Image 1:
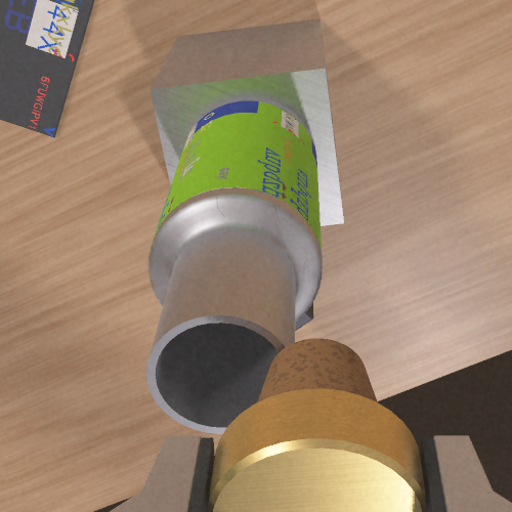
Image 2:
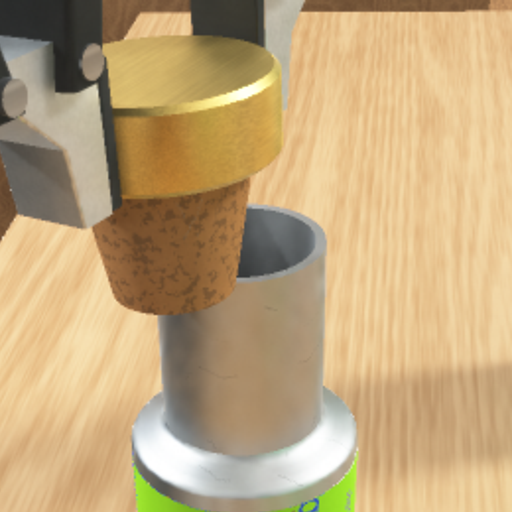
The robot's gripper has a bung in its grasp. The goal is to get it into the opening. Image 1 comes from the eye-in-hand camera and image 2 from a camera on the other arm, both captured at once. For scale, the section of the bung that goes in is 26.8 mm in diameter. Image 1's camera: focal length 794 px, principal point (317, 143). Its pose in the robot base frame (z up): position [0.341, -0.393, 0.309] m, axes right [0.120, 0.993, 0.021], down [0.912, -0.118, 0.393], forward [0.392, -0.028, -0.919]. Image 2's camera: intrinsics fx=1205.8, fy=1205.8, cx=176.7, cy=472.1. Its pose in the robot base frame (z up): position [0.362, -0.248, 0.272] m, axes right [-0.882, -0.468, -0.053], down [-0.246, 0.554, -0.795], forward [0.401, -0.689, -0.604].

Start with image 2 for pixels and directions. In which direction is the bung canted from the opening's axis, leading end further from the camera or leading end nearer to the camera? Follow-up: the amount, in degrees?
2 degrees nearer

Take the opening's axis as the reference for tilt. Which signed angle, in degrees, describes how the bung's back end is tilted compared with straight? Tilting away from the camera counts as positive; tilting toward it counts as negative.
+2°

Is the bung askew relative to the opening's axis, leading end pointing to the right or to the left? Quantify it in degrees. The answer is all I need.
1 degree right

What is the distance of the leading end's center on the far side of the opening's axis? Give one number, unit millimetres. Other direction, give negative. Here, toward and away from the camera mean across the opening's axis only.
-16.6

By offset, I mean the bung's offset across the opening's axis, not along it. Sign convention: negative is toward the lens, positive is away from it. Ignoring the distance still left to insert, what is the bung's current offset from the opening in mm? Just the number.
-16.6
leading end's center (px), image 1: (317, 377)
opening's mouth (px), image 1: (220, 376)
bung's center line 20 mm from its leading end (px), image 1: (317, 452)
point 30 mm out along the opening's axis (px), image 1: (205, 491)
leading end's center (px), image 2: (174, 286)
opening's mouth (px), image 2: (238, 241)
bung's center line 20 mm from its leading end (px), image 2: (164, 170)
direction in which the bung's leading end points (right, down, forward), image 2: [0.08, 0.82, 0.57]
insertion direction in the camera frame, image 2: [0.05, 0.80, 0.60]
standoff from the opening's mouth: 0.6 mm
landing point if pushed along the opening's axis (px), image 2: (174, 289)
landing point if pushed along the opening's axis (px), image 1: (317, 375)

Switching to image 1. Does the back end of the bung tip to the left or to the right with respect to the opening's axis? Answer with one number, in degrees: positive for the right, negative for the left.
-1
